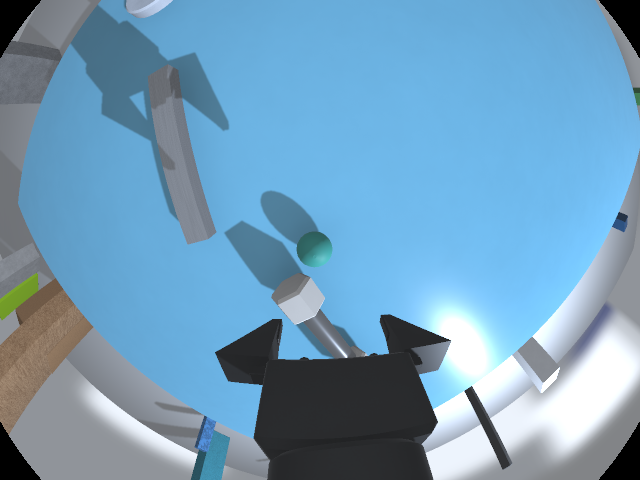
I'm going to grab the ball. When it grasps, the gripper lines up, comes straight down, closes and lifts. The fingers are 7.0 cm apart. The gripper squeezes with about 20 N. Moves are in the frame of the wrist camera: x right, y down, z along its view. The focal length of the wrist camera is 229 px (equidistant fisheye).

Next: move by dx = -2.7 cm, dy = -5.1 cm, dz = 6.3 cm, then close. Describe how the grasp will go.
It's held firmly, and lifts cleanly.

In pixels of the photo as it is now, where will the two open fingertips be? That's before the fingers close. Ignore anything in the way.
(264, 247) and (337, 245)

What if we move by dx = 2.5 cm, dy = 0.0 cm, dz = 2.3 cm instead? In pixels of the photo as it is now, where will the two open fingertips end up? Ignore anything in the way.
(317, 312) and (401, 307)

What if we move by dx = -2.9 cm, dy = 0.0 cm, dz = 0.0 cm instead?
(243, 319) and (339, 319)

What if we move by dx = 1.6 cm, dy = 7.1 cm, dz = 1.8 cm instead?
(307, 387) and (385, 381)

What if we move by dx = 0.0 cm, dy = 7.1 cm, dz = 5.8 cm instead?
(294, 365) and (361, 362)
